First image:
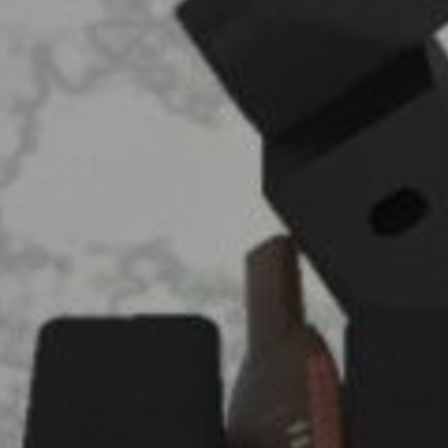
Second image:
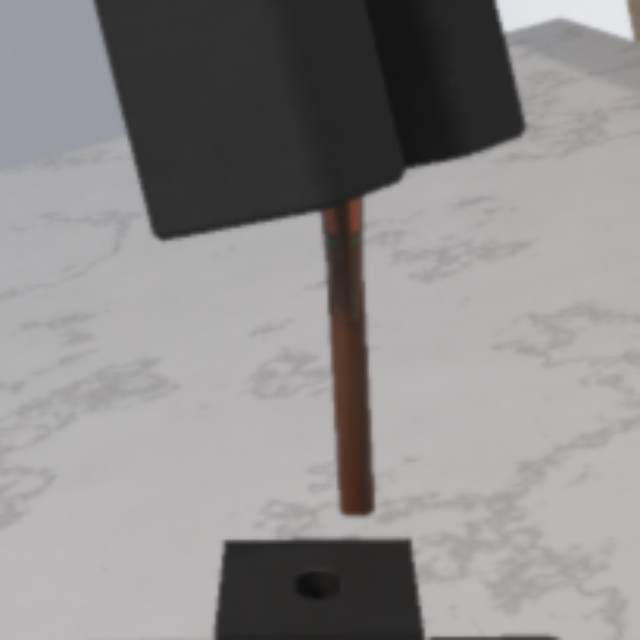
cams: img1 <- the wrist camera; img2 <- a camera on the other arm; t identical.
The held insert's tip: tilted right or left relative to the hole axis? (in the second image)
Right
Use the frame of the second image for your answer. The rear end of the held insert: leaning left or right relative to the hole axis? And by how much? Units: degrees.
Left, 2°
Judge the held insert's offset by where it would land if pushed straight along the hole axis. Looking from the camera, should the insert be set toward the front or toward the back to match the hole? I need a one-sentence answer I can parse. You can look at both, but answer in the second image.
It should be set toward the front.
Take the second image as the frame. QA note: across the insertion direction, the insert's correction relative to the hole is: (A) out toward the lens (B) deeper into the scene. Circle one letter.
A
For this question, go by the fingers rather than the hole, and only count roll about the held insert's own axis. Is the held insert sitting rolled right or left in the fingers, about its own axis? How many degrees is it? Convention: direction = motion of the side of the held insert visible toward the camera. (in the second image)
Right, 31°
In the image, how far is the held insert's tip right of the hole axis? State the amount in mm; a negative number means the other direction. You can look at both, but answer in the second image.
3
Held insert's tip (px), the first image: [271, 255]
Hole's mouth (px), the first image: [397, 213]
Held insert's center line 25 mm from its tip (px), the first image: [283, 419]
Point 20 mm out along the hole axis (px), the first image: [415, 325]
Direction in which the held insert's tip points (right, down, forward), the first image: [-0.03, -0.23, 0.97]
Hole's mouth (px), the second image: [318, 583]
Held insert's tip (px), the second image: [357, 506]
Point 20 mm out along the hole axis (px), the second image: [313, 302]
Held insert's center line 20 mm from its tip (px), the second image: [343, 242]
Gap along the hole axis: 2 mm
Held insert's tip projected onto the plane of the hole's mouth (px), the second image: [357, 529]
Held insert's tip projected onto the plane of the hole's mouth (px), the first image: [271, 245]
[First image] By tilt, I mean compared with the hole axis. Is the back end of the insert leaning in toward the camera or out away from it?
away
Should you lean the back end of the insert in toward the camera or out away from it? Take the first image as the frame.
toward
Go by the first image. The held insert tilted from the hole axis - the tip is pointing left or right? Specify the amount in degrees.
Left, 1°
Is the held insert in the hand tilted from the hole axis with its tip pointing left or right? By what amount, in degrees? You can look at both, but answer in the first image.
Left, 1°
